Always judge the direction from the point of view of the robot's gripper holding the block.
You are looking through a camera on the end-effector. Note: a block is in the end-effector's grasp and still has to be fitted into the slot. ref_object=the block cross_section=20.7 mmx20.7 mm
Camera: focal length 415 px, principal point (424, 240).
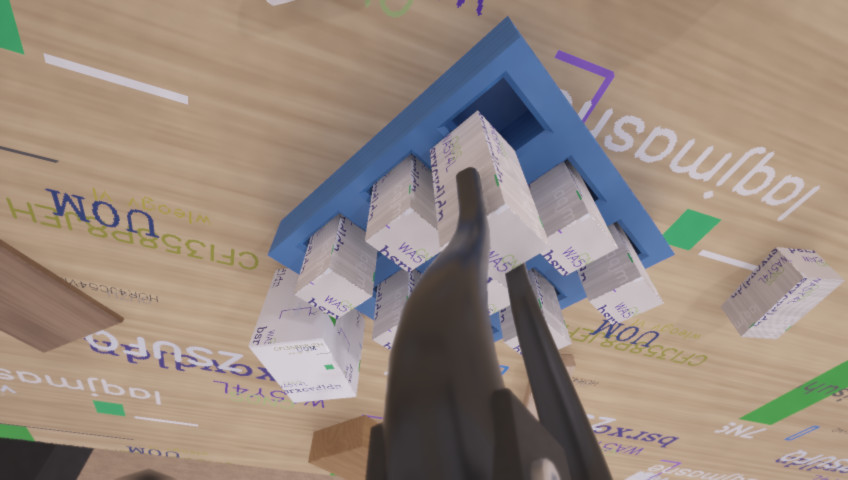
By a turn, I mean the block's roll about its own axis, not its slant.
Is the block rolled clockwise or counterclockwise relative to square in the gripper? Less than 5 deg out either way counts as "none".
counterclockwise
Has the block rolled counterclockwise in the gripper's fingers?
yes
